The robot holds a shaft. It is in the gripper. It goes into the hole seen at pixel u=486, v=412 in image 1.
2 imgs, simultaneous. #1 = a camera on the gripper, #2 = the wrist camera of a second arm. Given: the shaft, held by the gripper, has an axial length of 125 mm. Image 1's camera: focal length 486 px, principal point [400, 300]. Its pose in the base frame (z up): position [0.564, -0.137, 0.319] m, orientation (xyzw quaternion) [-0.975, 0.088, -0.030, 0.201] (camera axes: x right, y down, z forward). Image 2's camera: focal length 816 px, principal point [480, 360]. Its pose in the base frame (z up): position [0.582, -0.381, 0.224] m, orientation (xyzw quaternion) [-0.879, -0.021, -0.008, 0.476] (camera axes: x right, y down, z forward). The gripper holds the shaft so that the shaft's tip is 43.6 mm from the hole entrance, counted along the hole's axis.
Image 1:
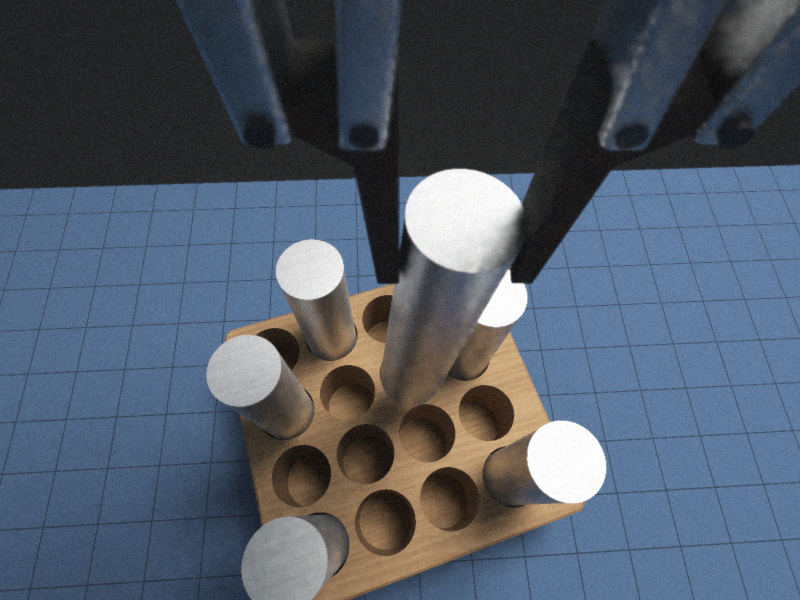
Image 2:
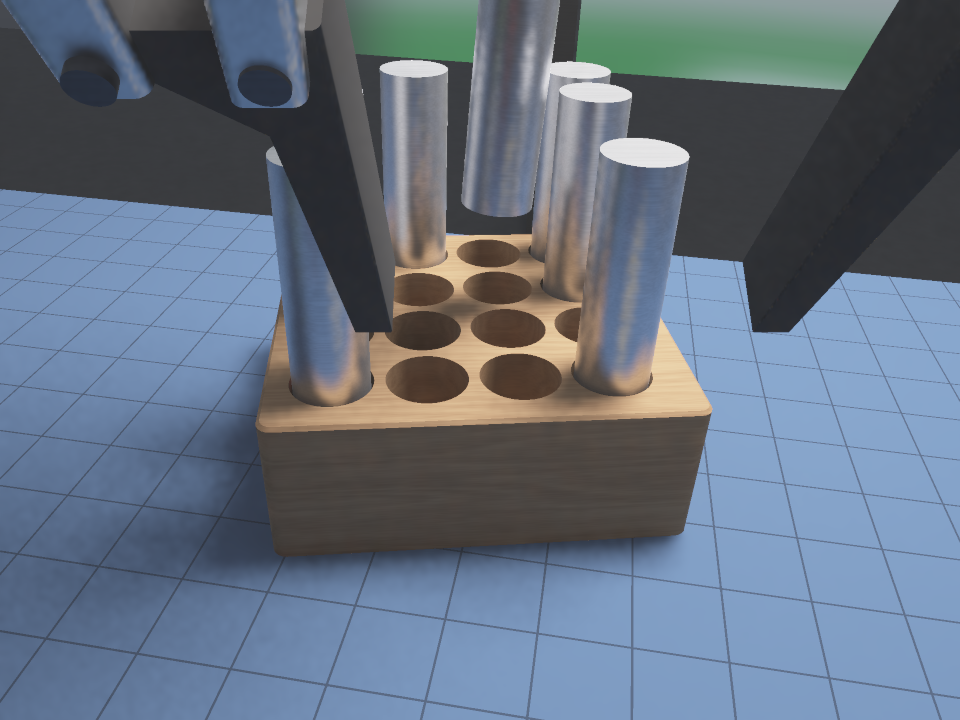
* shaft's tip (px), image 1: [410, 376]
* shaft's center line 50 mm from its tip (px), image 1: [424, 337]
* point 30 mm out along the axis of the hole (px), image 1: [498, 400]
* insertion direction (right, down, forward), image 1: [-0.02, 0.40, 0.92]
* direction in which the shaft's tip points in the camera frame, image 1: [-0.08, 0.42, 0.90]
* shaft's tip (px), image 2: [496, 203]
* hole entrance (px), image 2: [591, 325]
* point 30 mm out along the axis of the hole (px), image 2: [600, 257]
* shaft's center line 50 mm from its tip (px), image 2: [511, 69]
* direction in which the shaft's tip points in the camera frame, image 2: [-0.09, 0.84, 0.53]
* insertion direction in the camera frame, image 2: [-0.03, 0.84, 0.55]
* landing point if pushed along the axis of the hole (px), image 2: [491, 301]
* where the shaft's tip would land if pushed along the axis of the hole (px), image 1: [407, 396]
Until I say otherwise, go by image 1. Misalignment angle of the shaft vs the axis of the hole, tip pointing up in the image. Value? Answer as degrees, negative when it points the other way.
-1.6
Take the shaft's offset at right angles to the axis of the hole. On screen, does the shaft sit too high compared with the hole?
Yes
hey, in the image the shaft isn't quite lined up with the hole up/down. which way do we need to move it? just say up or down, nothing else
down
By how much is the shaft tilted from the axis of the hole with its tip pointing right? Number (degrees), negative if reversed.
-3.2
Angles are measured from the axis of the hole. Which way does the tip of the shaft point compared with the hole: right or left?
Left
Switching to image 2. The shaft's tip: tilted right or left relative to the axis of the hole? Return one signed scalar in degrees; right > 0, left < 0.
-3.4
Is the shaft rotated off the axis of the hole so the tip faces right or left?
left
